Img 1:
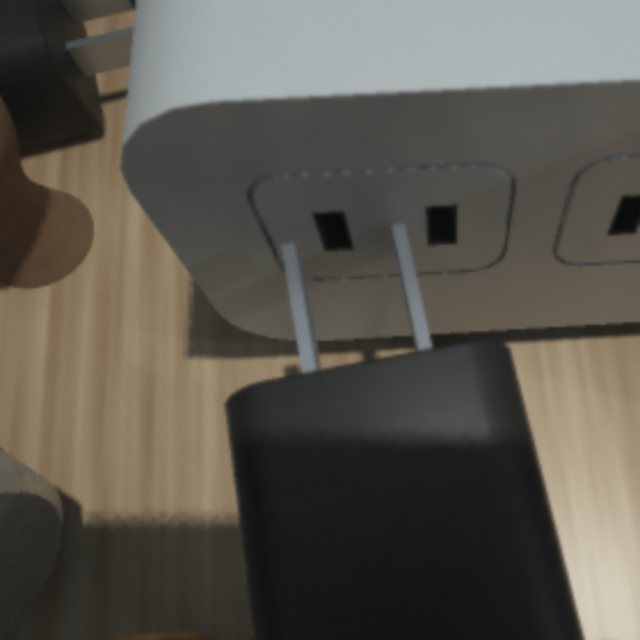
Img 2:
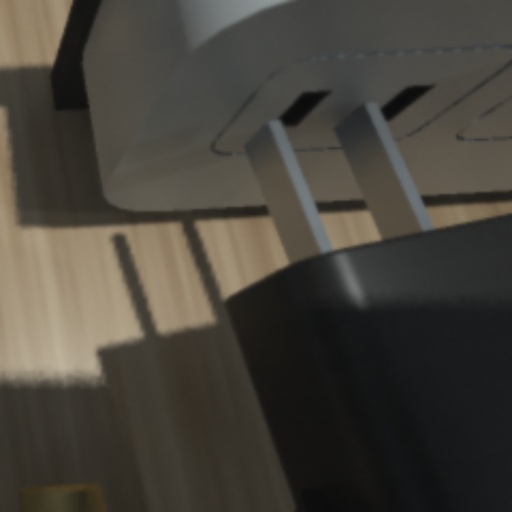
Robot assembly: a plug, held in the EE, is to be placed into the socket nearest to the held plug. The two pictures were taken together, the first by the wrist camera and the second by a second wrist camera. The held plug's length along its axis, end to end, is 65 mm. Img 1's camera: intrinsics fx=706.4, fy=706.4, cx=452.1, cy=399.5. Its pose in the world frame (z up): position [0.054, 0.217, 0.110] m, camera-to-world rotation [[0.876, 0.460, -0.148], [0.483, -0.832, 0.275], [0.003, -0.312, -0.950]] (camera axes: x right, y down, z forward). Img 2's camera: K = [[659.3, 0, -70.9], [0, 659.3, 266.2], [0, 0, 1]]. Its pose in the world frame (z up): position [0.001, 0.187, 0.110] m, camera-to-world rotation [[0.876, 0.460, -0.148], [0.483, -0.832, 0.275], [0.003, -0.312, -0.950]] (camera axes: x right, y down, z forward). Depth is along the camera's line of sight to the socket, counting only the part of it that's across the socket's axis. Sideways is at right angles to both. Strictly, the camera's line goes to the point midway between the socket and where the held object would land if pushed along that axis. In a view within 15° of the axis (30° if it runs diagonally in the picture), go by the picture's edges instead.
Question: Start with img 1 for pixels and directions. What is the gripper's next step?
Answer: Tilt the plug's back end 9° to the left, pivoting on its tip. Shift the plug 5.0 mm to the right and 1.5 mm toward the viewer. Then slide it straight in.
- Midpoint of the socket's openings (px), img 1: (388, 229)
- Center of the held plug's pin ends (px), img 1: (346, 245)
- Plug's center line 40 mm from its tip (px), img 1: (412, 586)
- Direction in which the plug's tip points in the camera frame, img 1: [-0.21, -0.94, 0.28]
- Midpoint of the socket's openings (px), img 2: (348, 107)
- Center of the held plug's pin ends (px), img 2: (306, 122)
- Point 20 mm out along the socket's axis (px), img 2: (394, 256)
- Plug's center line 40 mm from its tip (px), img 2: (442, 440)
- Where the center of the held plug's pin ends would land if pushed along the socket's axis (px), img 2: (304, 114)
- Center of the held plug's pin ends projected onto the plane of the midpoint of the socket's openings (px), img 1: (346, 236)
